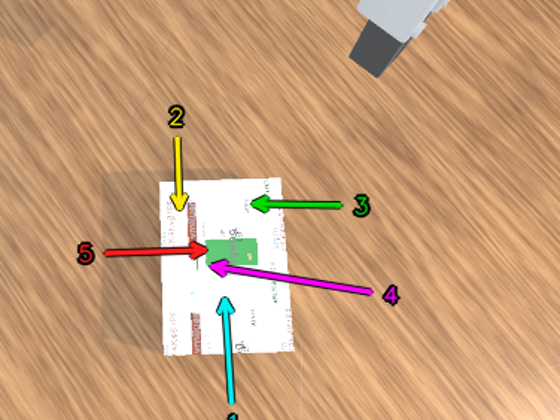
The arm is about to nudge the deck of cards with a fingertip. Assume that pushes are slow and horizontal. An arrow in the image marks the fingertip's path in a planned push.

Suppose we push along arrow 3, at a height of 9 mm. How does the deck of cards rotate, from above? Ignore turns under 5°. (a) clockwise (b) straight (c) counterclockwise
c
